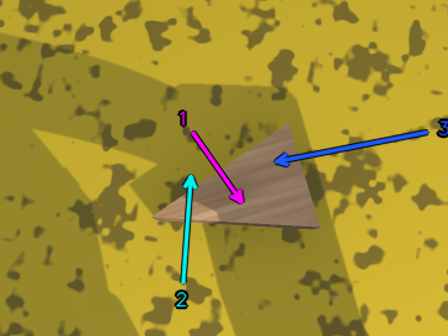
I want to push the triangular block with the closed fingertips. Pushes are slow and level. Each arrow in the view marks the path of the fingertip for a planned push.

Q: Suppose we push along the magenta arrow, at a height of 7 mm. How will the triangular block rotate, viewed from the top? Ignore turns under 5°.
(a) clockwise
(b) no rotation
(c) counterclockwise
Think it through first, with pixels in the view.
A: The push goes from (193, 133) to (241, 201).
In the view, it goes mostly down.
The center of mass is at (252, 191).
The push's line passes left of the center of mass.
Pushing down, left of the center of mass, turns it counterclockwise.
Answer: c
